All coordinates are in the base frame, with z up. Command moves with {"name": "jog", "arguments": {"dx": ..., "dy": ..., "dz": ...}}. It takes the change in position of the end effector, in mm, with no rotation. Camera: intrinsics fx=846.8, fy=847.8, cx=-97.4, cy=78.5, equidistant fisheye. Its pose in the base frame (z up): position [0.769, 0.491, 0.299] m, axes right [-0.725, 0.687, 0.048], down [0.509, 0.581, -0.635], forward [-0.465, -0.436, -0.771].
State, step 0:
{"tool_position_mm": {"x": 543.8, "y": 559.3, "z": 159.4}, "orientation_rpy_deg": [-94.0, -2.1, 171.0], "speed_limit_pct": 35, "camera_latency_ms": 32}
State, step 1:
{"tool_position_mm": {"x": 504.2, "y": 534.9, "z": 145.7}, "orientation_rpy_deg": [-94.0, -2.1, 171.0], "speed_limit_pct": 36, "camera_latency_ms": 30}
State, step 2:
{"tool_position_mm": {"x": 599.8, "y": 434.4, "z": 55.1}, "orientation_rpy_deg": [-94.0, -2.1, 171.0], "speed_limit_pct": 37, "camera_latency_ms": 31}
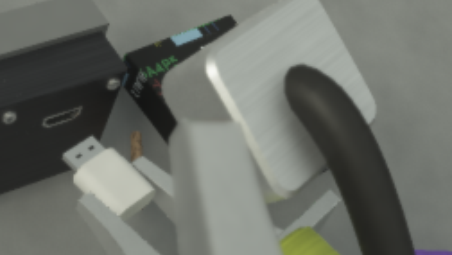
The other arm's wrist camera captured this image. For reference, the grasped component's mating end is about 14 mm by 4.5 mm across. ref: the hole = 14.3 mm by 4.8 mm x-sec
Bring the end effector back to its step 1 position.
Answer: {"name": "jog", "arguments": {"dx": -95.6, "dy": 100.5, "dz": 90.6}}
